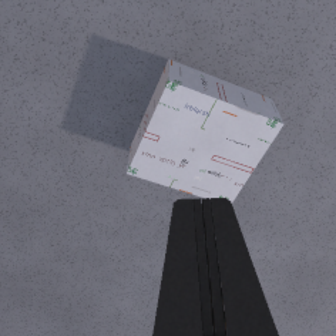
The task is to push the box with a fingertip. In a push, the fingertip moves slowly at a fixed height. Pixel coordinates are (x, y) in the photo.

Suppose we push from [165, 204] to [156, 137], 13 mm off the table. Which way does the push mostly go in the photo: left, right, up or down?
up

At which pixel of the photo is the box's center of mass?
[200, 135]

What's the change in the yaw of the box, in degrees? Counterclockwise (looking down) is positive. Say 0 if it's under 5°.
-24
